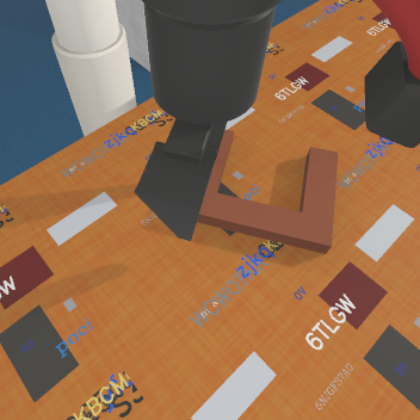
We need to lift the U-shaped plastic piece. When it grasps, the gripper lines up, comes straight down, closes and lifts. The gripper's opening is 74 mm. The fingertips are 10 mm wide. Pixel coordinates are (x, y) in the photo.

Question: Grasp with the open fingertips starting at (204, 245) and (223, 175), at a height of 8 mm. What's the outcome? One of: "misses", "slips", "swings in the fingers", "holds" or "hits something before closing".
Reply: hits something before closing
